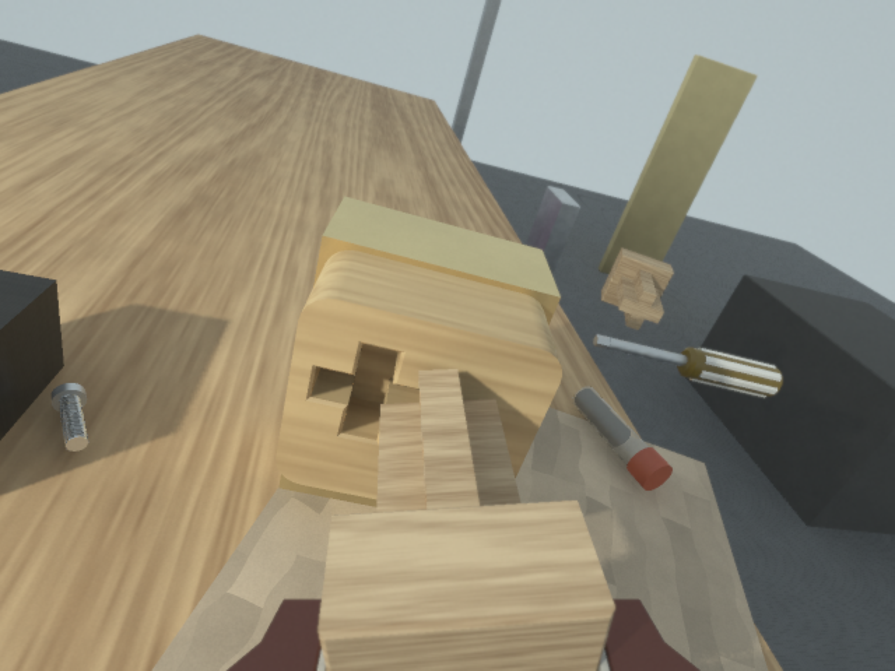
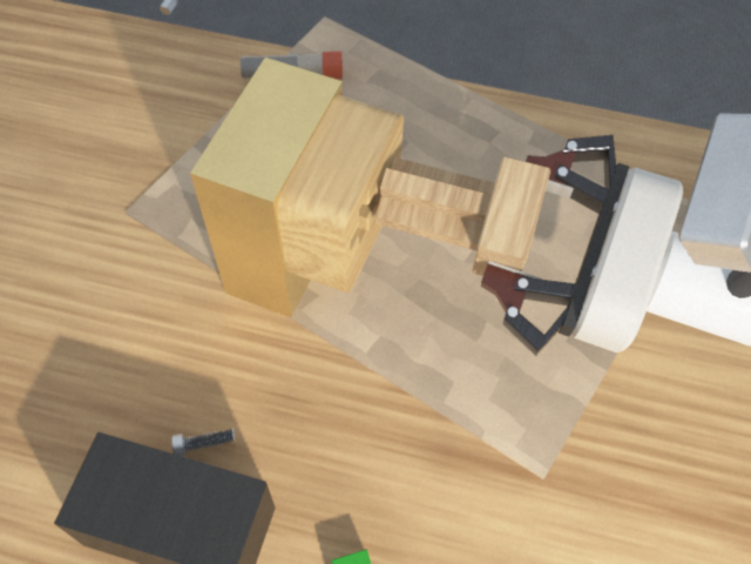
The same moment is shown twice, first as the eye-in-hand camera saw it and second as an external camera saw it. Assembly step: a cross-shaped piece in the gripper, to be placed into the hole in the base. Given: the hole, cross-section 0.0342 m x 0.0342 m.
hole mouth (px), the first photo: [369, 396]
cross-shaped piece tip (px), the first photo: [438, 415]
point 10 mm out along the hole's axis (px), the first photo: [365, 417]
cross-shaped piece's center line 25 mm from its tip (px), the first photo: [444, 478]
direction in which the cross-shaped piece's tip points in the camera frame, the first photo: [-0.08, -0.53, 0.84]
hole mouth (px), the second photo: [364, 221]
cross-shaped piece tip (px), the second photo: [384, 190]
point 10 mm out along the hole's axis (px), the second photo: [382, 227]
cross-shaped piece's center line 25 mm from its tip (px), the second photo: [431, 202]
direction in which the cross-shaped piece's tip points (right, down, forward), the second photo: [-0.96, -0.26, 0.13]
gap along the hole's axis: 3 mm
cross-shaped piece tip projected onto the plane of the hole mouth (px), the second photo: [379, 188]
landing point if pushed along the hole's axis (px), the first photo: [438, 409]
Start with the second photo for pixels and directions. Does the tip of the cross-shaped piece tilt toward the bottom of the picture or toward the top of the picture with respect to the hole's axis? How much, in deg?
down, 4°
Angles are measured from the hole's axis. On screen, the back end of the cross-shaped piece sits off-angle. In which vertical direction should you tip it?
Down
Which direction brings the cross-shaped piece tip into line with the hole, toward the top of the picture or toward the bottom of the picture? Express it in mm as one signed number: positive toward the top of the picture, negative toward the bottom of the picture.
-18
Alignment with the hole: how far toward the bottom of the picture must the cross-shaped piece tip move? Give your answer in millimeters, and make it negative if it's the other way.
18
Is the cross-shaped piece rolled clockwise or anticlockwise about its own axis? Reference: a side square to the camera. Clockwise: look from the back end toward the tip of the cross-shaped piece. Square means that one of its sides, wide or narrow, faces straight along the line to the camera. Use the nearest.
clockwise
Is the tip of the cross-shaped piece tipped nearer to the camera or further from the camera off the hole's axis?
nearer
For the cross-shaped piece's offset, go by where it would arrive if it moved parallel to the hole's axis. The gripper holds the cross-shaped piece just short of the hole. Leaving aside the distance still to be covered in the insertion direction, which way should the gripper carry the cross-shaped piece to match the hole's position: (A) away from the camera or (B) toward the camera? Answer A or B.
B
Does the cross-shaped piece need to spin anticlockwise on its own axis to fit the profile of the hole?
no
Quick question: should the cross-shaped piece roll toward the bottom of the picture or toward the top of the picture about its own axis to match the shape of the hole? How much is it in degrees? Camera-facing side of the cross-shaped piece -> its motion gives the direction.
up, 16°
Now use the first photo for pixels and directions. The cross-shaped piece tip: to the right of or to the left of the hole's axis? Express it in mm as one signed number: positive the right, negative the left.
21
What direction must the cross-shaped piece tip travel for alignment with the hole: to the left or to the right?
left
